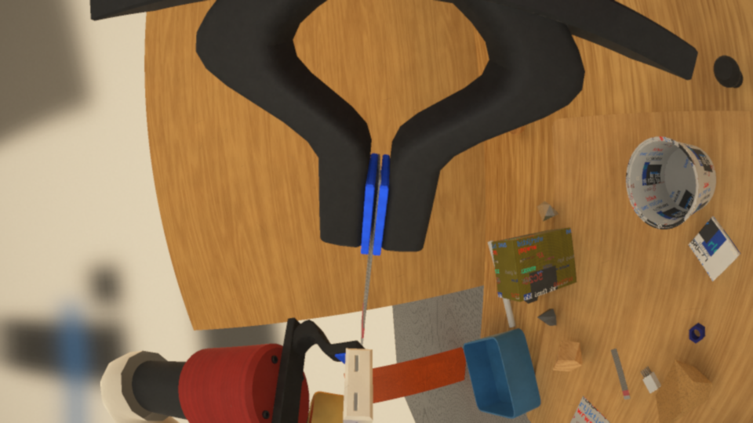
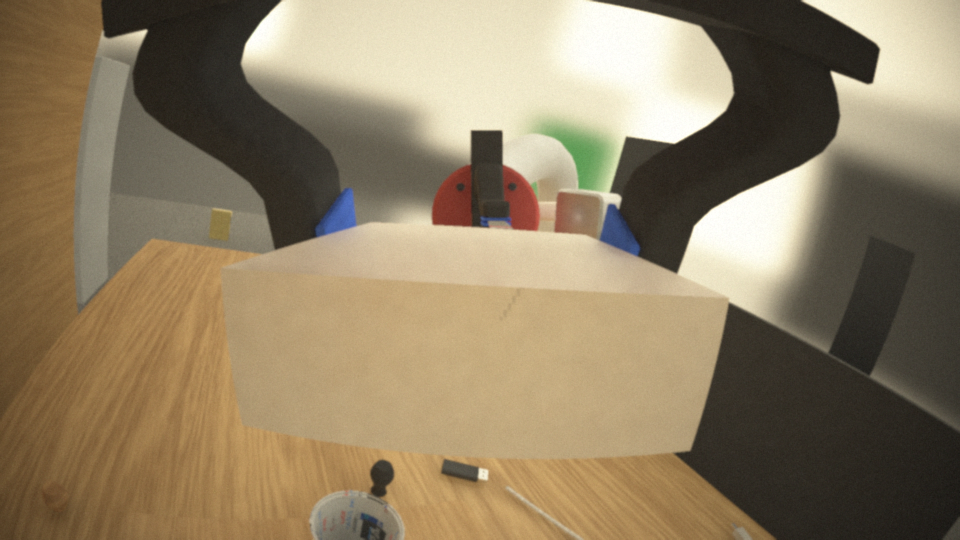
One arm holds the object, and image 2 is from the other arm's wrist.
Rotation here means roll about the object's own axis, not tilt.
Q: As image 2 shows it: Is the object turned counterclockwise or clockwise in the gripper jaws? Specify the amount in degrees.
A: clockwise, 4°

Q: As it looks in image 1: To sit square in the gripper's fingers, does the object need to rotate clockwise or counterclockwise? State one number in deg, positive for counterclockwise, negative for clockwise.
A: -4

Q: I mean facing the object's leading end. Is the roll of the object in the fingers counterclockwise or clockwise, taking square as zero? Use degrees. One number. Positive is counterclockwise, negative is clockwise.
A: -4

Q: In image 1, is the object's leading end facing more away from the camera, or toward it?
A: away
